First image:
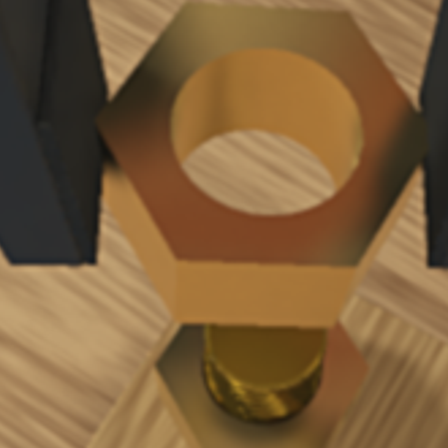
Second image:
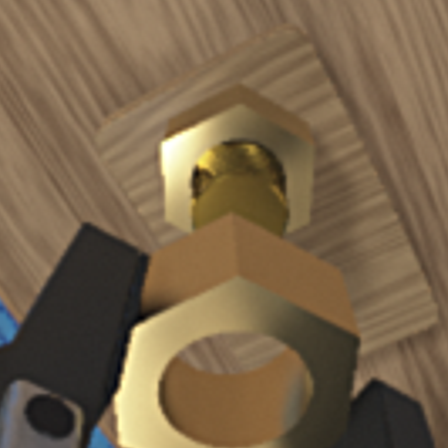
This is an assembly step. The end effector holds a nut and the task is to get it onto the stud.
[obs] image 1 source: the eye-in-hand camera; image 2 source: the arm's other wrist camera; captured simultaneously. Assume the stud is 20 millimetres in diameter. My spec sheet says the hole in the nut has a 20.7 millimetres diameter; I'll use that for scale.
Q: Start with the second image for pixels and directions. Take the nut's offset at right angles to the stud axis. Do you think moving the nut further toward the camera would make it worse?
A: Yes
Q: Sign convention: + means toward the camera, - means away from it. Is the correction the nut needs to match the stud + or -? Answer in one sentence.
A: The correction is -.
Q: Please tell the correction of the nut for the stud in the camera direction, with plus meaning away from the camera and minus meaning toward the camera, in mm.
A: +2 mm
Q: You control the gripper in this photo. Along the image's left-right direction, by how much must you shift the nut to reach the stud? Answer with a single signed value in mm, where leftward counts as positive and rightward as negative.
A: -2 mm
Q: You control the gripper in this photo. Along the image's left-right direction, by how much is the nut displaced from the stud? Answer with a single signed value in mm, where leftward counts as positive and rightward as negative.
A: +2 mm
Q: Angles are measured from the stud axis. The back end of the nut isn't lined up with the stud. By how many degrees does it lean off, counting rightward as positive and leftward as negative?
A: +2.4°
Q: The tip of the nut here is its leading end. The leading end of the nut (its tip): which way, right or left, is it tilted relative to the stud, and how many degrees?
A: Left, 2.4°
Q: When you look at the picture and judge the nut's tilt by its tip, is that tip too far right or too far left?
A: The tip is too far left.
